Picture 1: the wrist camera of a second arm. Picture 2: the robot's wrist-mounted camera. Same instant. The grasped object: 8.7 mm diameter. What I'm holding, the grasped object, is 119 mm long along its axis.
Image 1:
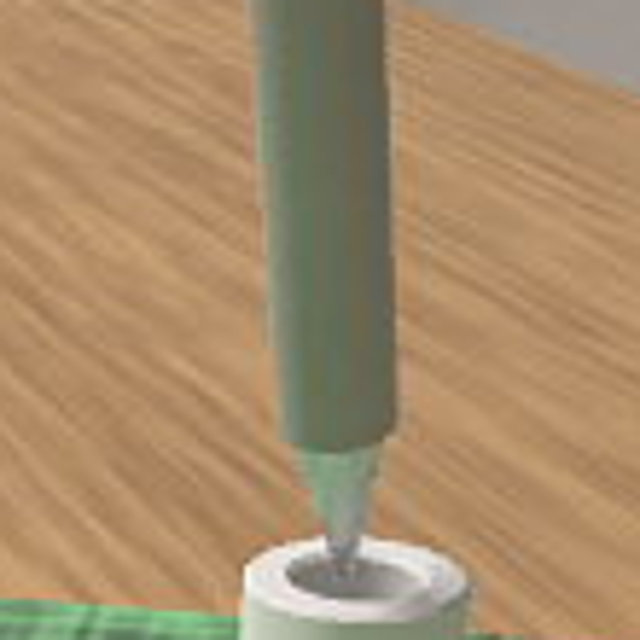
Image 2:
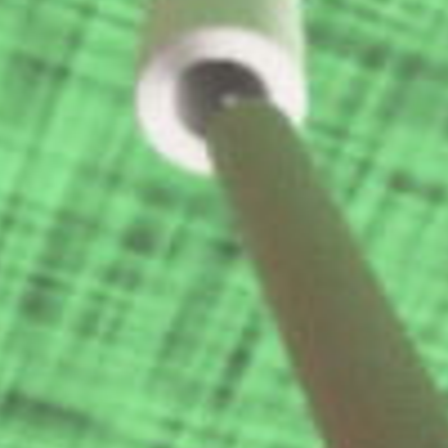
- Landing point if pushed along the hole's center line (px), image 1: (345, 579)
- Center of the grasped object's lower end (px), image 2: (231, 98)

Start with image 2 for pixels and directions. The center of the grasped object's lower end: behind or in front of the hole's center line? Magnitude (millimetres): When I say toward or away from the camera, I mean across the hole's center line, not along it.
1 mm in front
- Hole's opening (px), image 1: (357, 575)
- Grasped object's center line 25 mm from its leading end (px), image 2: (274, 190)
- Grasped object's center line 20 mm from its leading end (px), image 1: (332, 327)
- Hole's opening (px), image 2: (219, 103)
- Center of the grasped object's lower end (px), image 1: (345, 576)
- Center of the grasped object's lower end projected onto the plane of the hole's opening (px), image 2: (231, 97)
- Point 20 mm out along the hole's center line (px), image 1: (375, 303)

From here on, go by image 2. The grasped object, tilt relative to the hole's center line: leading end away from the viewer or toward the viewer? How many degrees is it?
11° away

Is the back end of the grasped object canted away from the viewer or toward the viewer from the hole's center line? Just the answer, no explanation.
Toward

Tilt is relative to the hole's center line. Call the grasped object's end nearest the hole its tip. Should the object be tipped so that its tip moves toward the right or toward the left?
Its tip should move toward the right.

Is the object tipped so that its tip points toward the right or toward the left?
Its tip points toward the left.
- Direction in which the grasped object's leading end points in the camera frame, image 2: [-0.28, -0.38, 0.88]

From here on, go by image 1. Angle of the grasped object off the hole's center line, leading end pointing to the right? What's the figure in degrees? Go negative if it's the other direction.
6
